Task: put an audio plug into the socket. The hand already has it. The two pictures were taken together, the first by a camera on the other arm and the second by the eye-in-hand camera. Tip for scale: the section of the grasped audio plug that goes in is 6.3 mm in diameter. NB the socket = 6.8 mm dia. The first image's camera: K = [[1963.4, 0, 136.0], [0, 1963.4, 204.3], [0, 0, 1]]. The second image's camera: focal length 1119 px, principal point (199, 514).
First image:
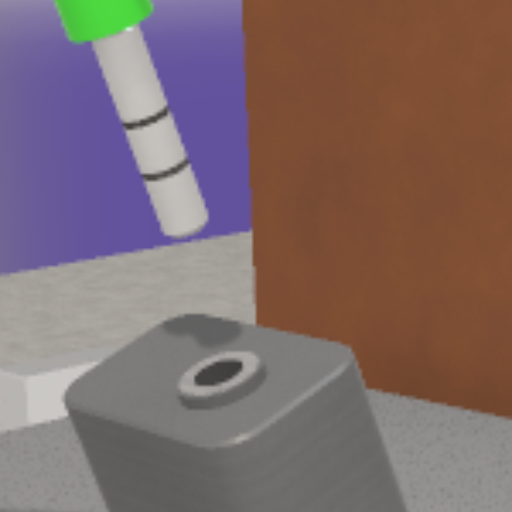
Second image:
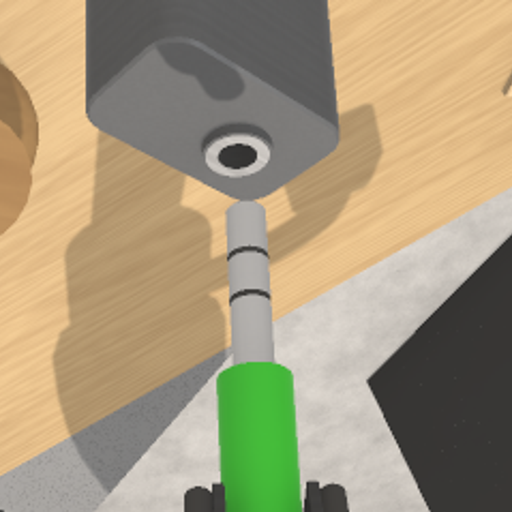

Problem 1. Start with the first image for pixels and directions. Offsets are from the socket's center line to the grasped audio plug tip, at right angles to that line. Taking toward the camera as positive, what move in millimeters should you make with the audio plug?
8.8 mm

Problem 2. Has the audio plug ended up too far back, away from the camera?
Yes

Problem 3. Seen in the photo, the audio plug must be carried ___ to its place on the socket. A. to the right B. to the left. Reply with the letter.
B

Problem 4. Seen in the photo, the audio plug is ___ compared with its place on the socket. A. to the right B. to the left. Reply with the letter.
A
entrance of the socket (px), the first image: (218, 372)
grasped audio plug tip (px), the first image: (188, 230)
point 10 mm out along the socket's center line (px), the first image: (193, 306)
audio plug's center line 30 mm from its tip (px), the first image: (110, 22)
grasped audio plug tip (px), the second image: (245, 207)
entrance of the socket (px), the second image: (237, 156)
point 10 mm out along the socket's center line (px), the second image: (240, 206)
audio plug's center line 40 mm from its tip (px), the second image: (258, 441)
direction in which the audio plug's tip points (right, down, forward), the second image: [-0.03, -0.94, 0.33]
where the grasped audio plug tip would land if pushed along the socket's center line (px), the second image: (240, 120)
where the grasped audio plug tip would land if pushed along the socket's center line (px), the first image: (228, 339)
